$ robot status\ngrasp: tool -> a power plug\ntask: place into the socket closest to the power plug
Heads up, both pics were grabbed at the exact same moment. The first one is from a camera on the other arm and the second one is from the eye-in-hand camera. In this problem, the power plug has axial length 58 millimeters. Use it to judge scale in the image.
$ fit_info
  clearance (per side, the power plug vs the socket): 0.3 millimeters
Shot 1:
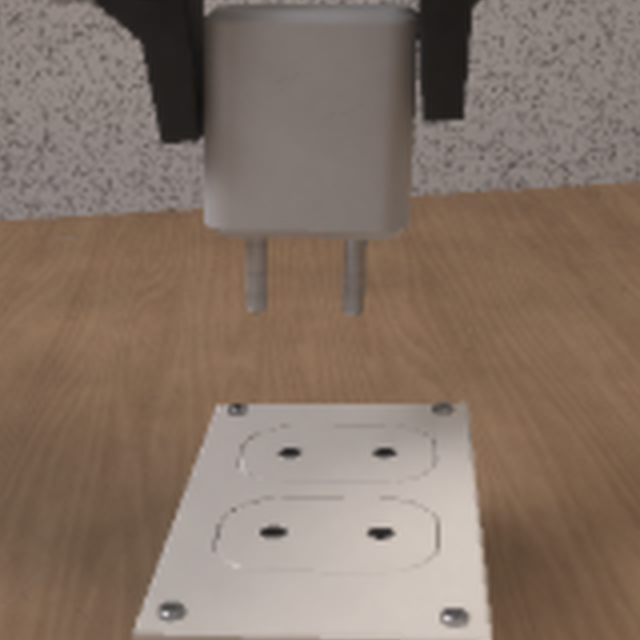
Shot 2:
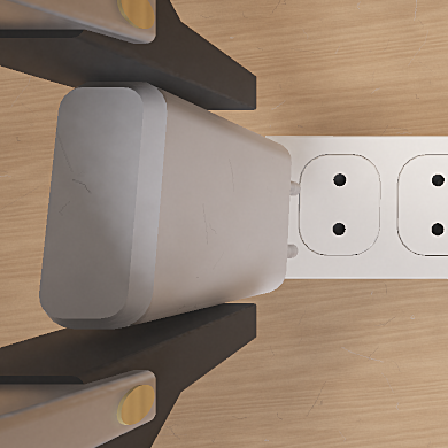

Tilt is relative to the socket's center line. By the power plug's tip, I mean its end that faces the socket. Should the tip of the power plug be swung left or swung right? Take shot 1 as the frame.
It should be swung right.
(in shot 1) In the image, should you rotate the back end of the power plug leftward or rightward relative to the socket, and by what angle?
Leftward, 3°
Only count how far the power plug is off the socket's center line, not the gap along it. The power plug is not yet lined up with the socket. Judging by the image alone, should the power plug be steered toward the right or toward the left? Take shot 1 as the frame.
Toward the right
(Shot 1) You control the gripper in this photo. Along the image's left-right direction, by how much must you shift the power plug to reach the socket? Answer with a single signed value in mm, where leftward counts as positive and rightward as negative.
-5.7 mm
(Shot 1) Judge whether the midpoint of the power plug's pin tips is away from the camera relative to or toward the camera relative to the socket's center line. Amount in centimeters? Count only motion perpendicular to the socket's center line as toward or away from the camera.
Away, 0.29 cm
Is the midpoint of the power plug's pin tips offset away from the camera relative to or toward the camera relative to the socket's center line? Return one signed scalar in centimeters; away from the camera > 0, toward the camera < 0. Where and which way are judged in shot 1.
0.29
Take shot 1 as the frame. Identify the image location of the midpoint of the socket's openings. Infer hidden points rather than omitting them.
(337, 452)
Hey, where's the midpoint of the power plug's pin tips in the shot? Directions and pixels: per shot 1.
(304, 312)
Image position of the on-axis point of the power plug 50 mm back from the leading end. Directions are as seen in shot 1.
(310, 51)
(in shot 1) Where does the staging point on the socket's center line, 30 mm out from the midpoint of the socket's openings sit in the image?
(333, 310)
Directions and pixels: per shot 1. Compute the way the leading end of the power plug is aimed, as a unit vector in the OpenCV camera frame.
[0.02, 0.93, 0.37]
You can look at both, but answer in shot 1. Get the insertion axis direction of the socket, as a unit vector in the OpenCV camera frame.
[0.08, 0.93, 0.36]
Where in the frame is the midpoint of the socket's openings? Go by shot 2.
(339, 204)
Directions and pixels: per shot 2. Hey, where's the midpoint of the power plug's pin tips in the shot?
(293, 219)
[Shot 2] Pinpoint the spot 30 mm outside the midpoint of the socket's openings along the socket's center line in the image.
(300, 200)
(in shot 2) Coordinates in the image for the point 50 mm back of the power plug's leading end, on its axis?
(142, 204)
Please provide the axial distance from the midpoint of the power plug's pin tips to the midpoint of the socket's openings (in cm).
2.90 cm
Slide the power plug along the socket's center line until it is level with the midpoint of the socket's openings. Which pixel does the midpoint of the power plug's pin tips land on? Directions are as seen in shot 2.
(332, 219)
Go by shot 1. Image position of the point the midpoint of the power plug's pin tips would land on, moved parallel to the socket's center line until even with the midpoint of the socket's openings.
(308, 448)
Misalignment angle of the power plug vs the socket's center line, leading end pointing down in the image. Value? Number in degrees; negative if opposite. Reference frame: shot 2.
3
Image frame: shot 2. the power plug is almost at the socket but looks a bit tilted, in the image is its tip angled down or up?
its tip is angled down.
